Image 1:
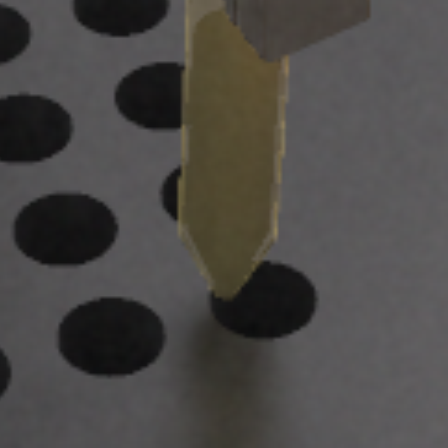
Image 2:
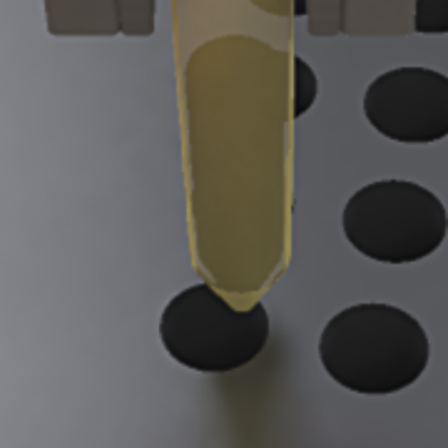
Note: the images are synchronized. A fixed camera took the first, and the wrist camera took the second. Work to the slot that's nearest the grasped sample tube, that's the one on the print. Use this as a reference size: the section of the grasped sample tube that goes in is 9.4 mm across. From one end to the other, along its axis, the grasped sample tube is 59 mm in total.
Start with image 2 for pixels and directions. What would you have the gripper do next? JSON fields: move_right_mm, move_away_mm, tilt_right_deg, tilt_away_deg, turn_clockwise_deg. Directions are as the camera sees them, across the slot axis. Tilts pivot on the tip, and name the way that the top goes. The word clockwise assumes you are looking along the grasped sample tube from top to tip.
{"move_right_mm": -2.8, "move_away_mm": -2.7, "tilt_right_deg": 0, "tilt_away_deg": 2, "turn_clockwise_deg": 0}
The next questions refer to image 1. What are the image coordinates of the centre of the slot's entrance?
[263, 299]
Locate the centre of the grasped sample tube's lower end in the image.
[224, 290]
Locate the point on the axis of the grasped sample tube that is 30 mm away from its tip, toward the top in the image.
[236, 58]
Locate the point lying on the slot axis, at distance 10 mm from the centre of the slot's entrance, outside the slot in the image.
[264, 227]
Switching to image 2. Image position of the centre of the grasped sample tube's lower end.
[242, 301]
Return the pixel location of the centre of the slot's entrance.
[214, 326]
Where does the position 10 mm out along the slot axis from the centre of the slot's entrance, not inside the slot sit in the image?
[210, 263]
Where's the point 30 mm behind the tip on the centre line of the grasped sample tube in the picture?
[235, 96]
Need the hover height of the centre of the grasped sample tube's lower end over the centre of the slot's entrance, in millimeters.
0.2 mm
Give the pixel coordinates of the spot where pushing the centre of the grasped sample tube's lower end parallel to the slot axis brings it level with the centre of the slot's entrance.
[242, 302]
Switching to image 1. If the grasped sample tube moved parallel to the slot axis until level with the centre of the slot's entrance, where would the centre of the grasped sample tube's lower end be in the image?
[224, 292]
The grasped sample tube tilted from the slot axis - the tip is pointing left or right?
Left
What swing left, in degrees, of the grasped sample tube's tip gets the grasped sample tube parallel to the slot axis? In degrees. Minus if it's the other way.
-2
